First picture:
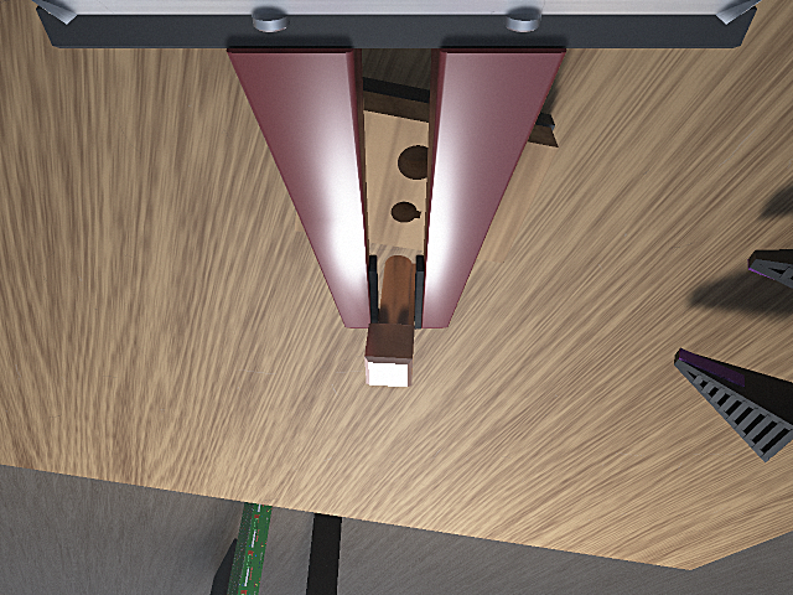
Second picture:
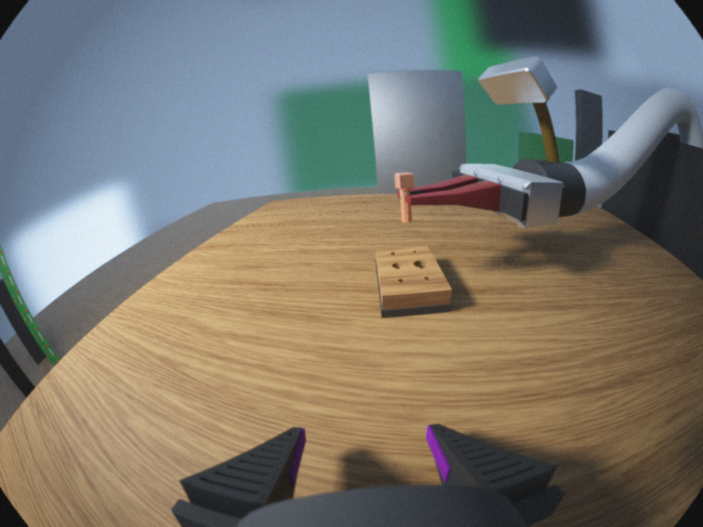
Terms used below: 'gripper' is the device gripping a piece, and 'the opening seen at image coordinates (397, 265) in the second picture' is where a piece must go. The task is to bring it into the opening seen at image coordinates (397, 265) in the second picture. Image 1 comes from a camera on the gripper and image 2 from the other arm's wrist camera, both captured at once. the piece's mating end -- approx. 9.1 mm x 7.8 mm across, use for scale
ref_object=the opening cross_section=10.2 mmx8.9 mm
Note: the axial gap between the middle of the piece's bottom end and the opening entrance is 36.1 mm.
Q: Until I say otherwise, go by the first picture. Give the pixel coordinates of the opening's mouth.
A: x=404, y=212
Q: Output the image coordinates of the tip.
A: x=398, y=265
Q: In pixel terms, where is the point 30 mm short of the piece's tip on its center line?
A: x=390, y=351
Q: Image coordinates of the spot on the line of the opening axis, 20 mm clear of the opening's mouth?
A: x=404, y=252
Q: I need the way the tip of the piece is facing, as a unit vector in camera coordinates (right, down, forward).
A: [0.07, -0.73, 0.68]
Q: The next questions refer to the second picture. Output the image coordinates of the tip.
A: x=406, y=221
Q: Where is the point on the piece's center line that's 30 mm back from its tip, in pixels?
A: x=404, y=182
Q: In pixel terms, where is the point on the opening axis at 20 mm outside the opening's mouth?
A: x=396, y=242
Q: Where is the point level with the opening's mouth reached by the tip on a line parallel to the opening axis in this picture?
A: x=407, y=262
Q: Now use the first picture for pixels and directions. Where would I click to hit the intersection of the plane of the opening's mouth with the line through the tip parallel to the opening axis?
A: x=398, y=189
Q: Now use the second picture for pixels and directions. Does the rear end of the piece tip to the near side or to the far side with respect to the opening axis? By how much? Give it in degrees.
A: far side, 4°
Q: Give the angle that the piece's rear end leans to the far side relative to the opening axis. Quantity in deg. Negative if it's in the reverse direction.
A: +4
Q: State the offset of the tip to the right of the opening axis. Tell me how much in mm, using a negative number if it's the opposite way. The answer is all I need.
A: +8.2
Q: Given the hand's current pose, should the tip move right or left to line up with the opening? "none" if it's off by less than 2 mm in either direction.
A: left
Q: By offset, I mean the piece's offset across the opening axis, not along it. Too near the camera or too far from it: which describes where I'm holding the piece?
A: Too far from it.
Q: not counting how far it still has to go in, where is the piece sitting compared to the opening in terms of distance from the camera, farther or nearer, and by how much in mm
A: farther, 5.0 mm
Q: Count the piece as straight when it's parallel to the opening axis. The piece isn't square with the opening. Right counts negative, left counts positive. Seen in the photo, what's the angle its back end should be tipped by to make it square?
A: -2°
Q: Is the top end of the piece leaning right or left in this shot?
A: Left.
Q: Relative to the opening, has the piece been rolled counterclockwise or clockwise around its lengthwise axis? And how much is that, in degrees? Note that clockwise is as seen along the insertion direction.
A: counterclockwise, 12°
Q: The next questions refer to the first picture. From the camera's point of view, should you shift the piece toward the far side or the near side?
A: The far side
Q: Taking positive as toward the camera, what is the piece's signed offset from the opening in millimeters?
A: +9.5 mm
